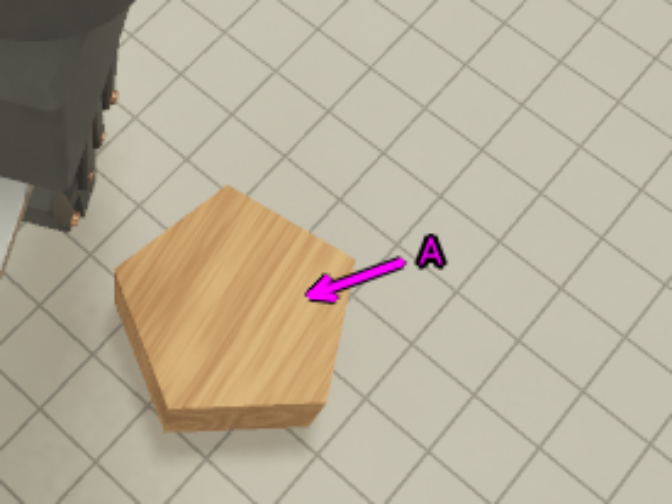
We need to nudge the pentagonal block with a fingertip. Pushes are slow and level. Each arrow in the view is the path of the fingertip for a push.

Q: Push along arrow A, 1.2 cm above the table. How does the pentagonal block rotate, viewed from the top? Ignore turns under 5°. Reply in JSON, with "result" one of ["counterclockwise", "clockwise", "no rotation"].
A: {"result": "no rotation"}
